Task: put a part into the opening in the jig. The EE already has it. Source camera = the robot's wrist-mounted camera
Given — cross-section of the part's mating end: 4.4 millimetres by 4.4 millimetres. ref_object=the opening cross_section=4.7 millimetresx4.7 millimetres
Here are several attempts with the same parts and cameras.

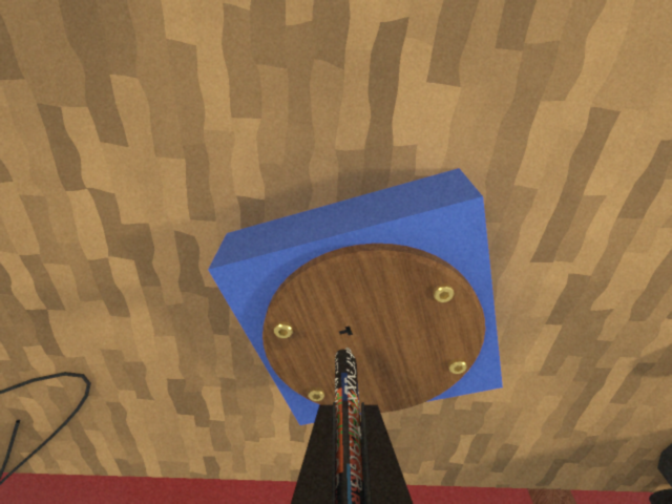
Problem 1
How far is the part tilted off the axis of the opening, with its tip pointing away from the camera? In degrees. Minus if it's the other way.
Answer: 0

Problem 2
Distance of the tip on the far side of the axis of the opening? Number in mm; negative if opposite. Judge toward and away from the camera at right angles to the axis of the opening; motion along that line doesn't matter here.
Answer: 0.0

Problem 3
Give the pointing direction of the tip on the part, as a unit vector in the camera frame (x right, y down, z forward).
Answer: [0.00, -0.53, 0.85]

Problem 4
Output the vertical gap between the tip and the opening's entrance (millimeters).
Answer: 9.1

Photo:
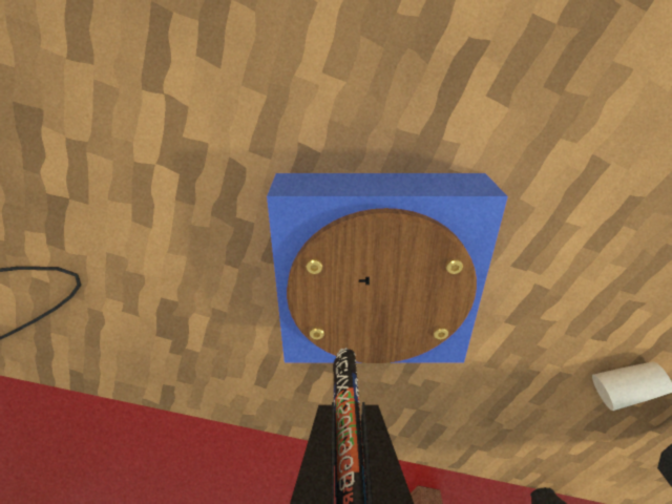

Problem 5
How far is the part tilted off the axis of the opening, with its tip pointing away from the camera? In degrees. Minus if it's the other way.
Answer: 0

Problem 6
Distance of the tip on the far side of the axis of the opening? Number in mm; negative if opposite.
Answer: 1.6

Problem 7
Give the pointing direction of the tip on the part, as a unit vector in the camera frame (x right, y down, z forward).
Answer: [-0.02, -0.53, 0.85]

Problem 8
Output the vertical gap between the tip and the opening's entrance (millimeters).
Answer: 37.7

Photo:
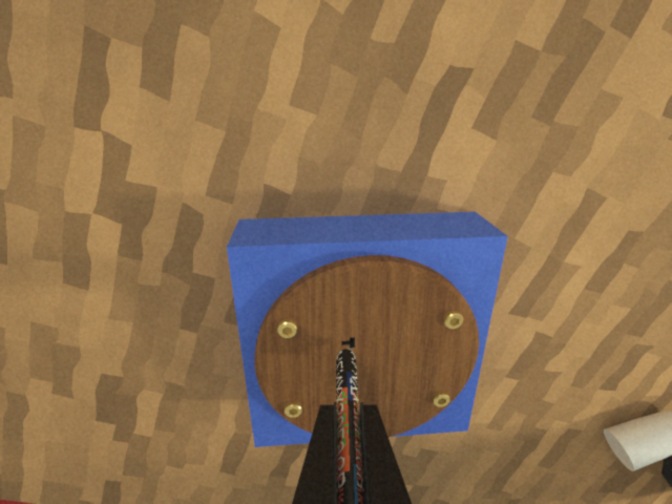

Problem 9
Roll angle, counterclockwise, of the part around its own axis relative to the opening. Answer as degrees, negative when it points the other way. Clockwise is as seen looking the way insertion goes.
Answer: 1

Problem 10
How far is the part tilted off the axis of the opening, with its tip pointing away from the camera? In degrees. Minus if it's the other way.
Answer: -6

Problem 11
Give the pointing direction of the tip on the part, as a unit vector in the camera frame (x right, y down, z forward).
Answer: [0.00, -0.53, 0.85]

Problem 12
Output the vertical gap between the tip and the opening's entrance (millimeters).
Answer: 3.7

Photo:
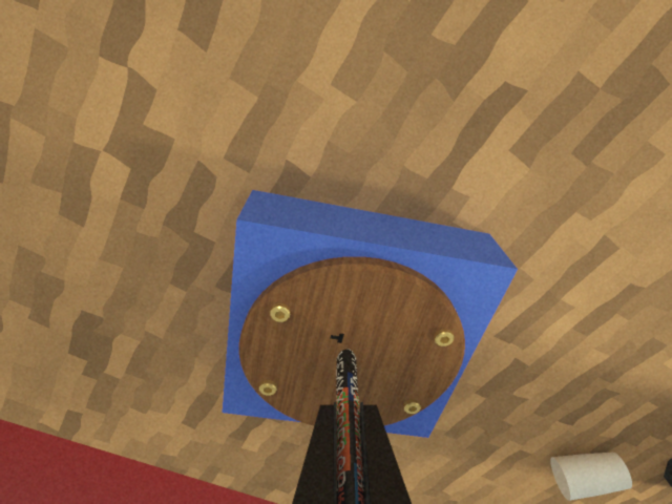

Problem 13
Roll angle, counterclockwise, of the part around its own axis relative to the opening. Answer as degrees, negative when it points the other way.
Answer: 11

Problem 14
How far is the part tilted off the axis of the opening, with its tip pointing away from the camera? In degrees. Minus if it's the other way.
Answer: -1

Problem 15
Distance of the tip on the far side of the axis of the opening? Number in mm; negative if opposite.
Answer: 1.9

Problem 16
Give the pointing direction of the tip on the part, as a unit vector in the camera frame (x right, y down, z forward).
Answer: [0.00, -0.52, 0.86]

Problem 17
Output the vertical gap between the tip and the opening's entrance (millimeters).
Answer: 4.6

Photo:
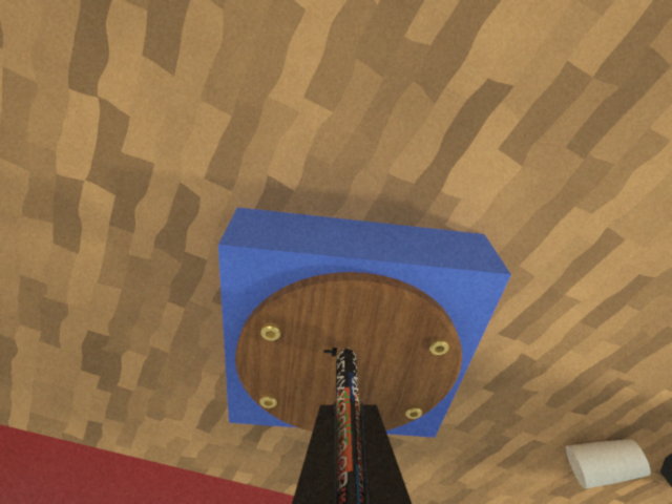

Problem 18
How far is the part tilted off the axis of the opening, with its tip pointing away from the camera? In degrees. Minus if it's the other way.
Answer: 1

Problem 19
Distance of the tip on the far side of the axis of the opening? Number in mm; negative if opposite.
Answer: -2.7

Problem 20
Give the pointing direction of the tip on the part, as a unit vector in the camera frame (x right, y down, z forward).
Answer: [0.00, -0.53, 0.85]

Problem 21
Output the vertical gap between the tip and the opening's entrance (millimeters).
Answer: 1.7

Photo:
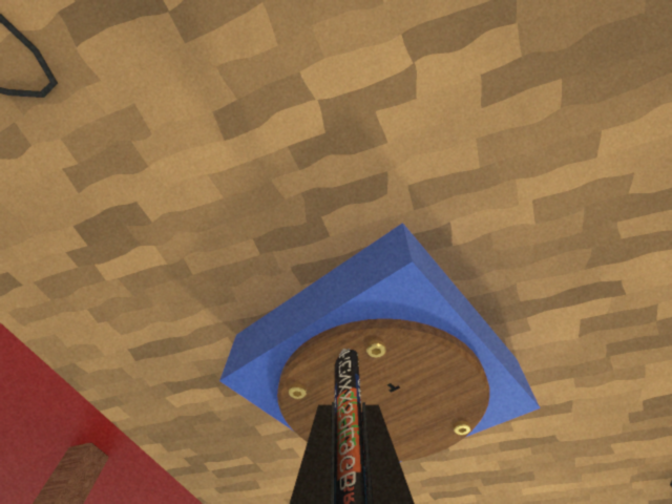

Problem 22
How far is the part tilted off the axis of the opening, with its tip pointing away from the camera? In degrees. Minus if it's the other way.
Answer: 0

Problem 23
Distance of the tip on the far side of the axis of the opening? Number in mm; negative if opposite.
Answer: -22.9

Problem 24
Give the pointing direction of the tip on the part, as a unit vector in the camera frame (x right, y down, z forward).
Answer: [0.00, -0.53, 0.85]

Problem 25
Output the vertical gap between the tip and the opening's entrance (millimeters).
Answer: 1.6

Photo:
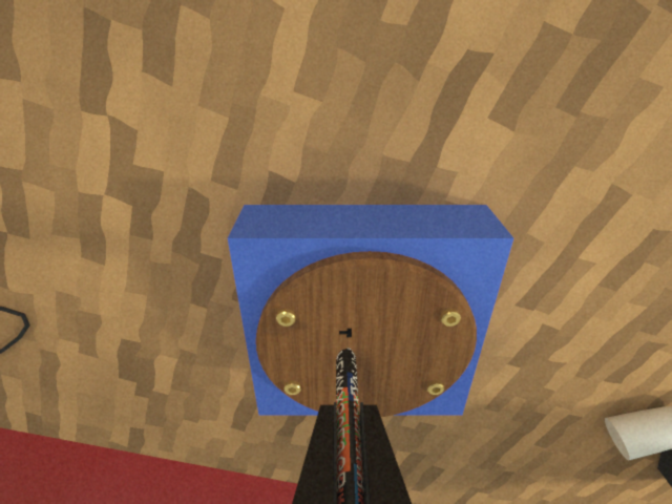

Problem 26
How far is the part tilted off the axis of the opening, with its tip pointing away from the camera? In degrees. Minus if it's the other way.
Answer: 0

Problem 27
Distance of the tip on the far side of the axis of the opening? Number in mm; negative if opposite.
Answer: 0.0

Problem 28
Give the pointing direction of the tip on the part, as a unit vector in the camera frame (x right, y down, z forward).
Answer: [0.00, -0.53, 0.85]

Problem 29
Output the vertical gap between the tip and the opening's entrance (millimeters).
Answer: 8.5

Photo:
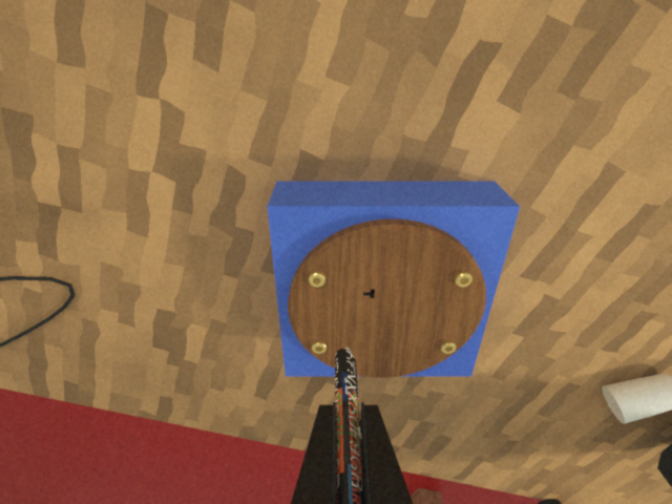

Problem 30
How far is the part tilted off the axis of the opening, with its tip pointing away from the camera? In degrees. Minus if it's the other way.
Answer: -1

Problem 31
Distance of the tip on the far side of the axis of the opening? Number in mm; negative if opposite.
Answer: 0.8

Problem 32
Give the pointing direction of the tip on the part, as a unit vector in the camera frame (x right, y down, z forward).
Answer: [-0.01, -0.54, 0.84]

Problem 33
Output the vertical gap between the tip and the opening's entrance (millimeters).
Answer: 29.2
